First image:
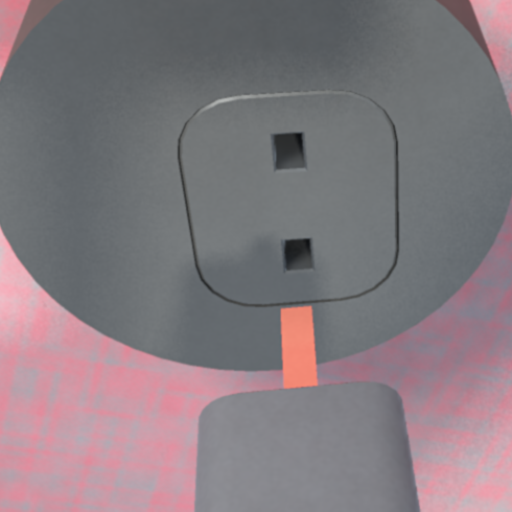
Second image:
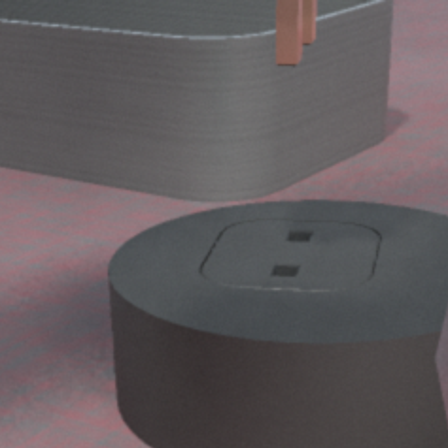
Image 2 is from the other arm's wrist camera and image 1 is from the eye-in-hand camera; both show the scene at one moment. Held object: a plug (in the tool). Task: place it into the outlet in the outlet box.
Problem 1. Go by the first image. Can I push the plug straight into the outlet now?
Yes. It's lined up and straight, so slide it straight in.
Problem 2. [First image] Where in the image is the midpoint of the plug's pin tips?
(302, 380)
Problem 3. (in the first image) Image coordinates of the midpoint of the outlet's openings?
(293, 206)
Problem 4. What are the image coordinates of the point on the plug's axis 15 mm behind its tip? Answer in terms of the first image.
(308, 465)
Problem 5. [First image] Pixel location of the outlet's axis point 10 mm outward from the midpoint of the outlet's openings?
(295, 242)
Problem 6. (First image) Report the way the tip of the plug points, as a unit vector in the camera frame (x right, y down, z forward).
[-0.13, -0.60, 0.79]
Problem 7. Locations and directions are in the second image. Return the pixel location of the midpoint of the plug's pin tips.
(296, 52)
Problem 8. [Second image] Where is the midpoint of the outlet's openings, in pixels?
(292, 252)
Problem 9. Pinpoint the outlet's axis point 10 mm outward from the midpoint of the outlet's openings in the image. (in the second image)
(293, 206)
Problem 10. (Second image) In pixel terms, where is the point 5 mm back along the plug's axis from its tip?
(297, 25)
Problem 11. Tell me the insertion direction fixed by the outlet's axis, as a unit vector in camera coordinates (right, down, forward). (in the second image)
[0.03, 0.85, 0.52]
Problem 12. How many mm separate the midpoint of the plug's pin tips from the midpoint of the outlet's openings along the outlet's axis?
41 mm
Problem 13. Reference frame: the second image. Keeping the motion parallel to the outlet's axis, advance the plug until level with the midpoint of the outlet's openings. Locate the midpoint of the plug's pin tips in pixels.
(292, 252)
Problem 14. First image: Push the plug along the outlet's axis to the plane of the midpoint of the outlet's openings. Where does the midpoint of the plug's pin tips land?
(293, 206)
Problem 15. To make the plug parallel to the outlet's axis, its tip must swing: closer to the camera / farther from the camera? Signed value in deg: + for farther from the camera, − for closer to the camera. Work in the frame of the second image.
0
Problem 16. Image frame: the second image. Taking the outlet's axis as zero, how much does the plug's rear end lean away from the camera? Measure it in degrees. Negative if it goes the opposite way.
0
